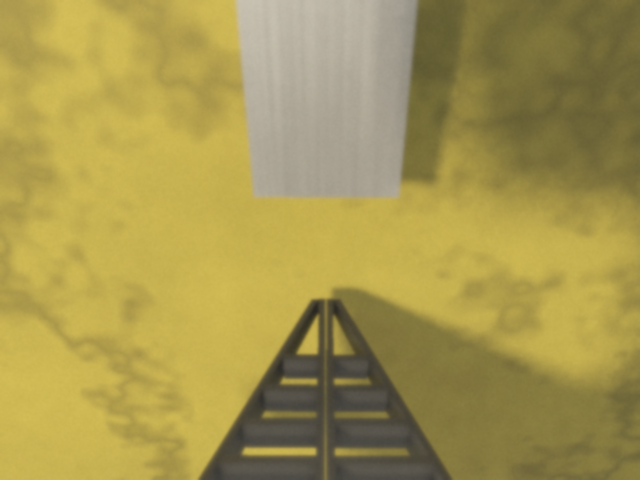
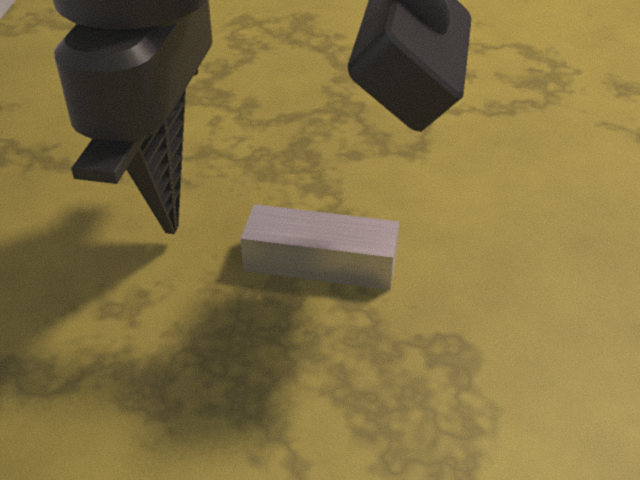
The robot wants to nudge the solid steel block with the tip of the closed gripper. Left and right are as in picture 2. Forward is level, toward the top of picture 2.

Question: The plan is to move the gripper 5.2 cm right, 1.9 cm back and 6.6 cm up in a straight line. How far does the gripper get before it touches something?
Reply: All the way
